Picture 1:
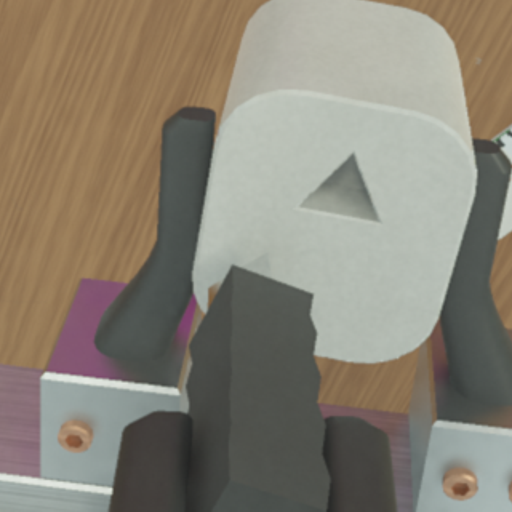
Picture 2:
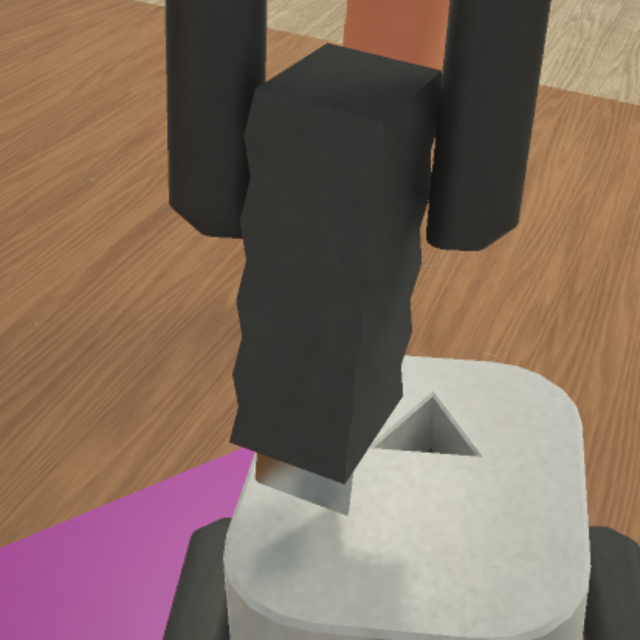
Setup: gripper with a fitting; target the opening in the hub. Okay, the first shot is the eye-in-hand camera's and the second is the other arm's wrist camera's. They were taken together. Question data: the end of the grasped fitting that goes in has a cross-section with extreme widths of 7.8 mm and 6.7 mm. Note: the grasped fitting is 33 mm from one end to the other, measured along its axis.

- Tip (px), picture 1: (250, 282)
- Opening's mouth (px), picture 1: (343, 195)
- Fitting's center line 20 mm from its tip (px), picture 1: (251, 419)
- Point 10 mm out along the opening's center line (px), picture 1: (340, 251)
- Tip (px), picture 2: (313, 481)
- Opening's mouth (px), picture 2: (427, 430)
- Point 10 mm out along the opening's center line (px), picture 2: (429, 333)
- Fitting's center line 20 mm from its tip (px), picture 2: (335, 257)
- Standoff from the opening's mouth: 3.1 mm
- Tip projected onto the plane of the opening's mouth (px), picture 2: (314, 512)
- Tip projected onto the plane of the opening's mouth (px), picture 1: (253, 265)
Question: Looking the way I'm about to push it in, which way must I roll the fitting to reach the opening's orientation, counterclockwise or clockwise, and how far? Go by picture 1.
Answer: Counterclockwise, 15°.
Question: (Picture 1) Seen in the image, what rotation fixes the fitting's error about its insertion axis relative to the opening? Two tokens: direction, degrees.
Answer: anticlockwise 15
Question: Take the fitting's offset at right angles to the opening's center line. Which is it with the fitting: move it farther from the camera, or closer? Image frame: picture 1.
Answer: Move it closer to the camera, 10.1 mm.
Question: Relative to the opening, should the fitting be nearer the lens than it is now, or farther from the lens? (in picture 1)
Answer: Nearer
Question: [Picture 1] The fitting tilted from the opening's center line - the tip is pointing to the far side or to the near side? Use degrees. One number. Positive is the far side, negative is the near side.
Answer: 0
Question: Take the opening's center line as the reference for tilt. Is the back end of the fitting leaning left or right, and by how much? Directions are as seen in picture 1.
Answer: Right, 6°
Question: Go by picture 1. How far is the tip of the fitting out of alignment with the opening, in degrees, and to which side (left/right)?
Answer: 6 degrees, left
